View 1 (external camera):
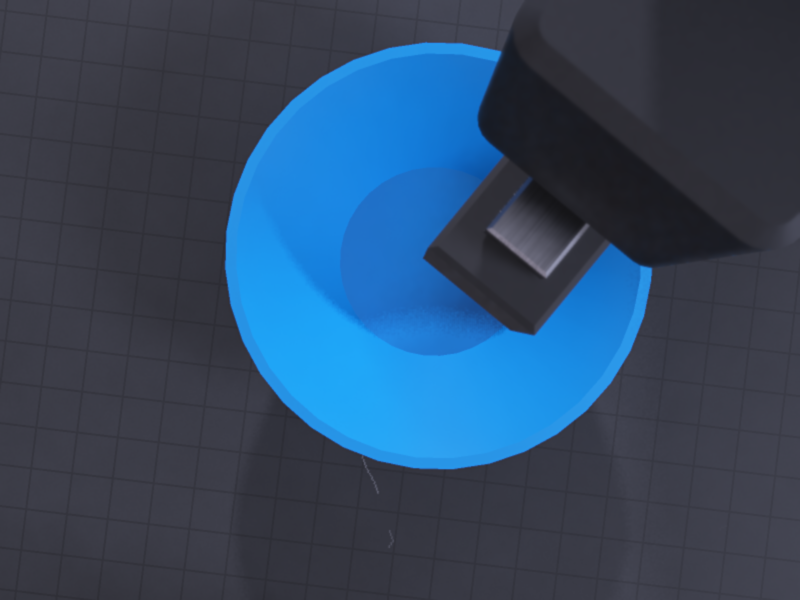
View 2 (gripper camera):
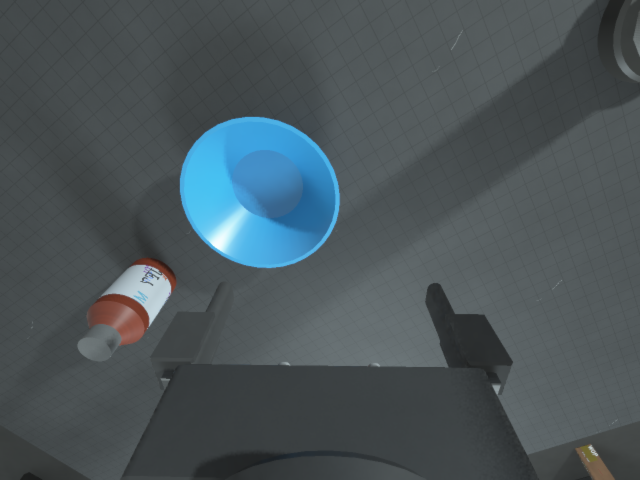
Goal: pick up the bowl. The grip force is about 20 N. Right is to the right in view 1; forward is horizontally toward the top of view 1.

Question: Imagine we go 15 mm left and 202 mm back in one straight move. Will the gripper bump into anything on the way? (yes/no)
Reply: no
